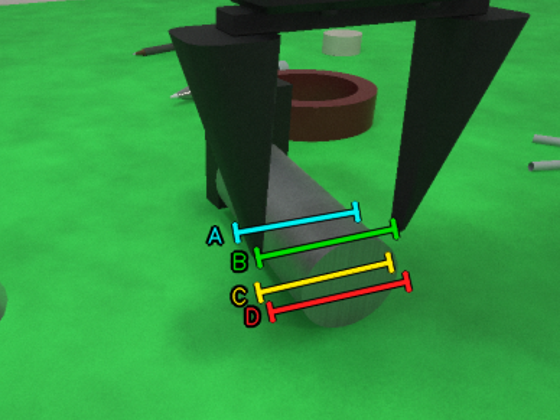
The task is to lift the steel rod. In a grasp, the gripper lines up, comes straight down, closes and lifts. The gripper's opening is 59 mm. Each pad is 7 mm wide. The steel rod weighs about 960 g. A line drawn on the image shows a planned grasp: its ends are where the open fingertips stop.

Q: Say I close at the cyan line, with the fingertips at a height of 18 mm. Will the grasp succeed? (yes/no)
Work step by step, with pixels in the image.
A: Open fingertips: (236, 232) and (356, 211)
Way in: clear.
The fingers overlap it by 21 mm from their tips.
Width at the pads: 38 mm
Once gripped, the pads press on it head-on.
Weight: about 960 g
Center of mass: (292, 221), 1 mm horizontally from the middle of where it's gripped
The pads can hold that.
Answer: yes
